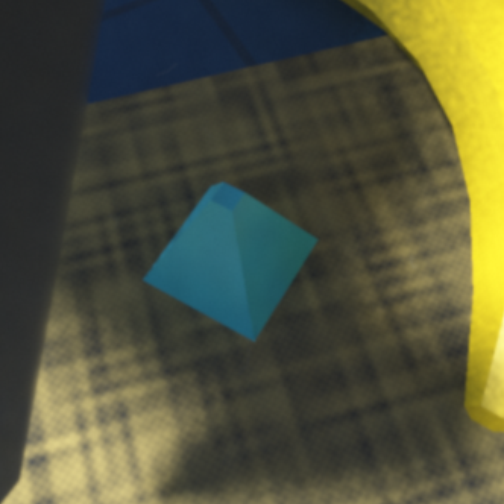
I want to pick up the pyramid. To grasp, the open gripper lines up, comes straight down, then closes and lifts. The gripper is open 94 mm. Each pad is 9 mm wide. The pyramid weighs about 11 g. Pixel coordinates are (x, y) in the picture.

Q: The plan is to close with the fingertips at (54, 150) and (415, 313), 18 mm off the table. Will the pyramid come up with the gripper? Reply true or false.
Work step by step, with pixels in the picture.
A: Way in: clear.
The fingers overlap it by 12 mm from their tips.
Width at the pads: 15 mm
Once gripped, the pads press on it about 25° from head-on.
Weight: about 11 g
Center of mass: (230, 242), 2 mm horizontally from the middle of where it's gripped
The pads can hold that.
Answer: true
